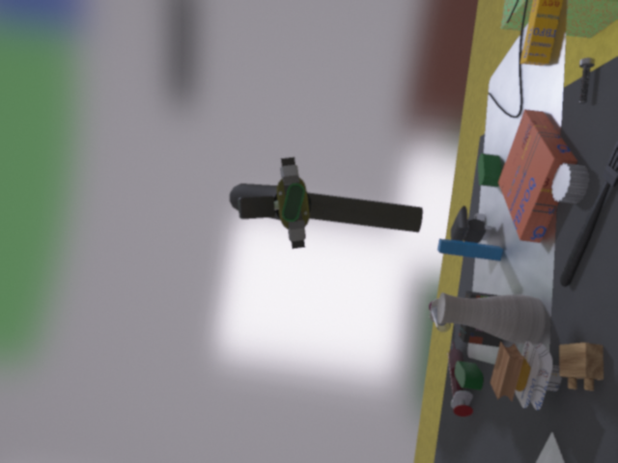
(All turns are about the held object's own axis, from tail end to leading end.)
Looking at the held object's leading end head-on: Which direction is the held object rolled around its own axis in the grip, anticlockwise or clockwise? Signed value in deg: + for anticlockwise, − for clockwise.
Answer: -21
